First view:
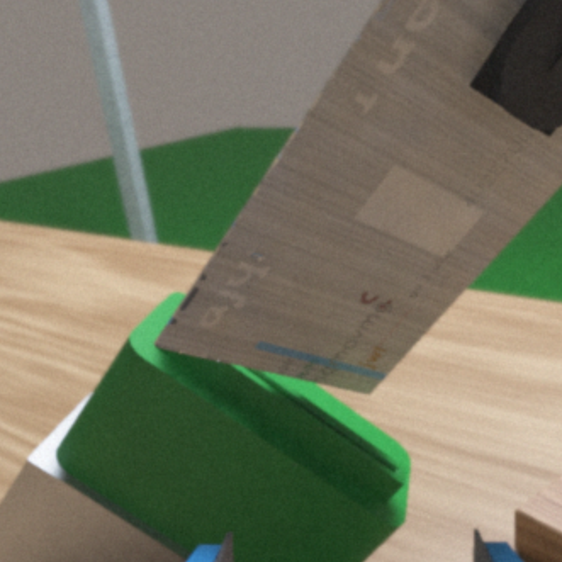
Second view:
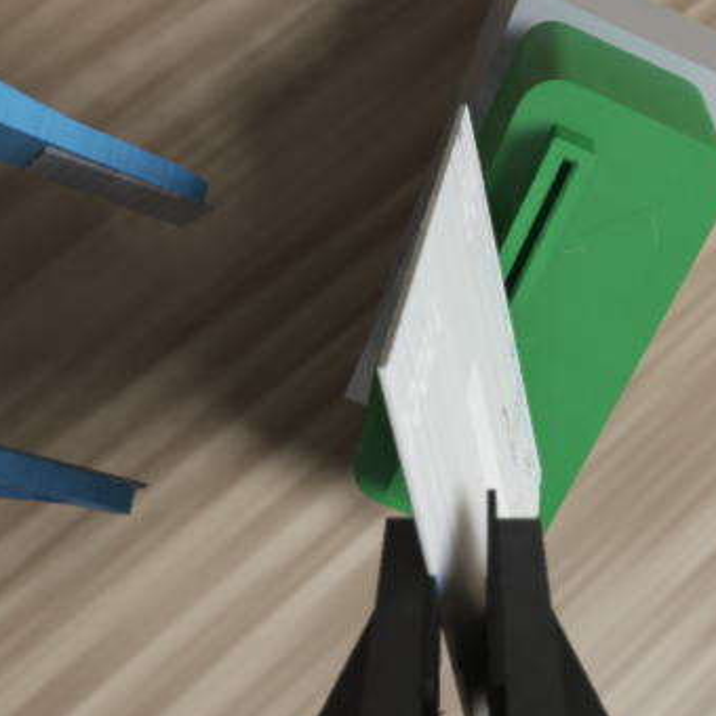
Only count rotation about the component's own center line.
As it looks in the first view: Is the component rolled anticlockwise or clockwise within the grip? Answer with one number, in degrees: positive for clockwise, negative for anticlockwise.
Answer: -12
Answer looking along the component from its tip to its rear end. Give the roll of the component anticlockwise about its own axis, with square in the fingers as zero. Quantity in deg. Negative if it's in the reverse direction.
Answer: -12
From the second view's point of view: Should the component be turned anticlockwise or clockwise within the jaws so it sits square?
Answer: clockwise
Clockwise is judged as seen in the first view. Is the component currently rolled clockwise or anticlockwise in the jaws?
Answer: anticlockwise
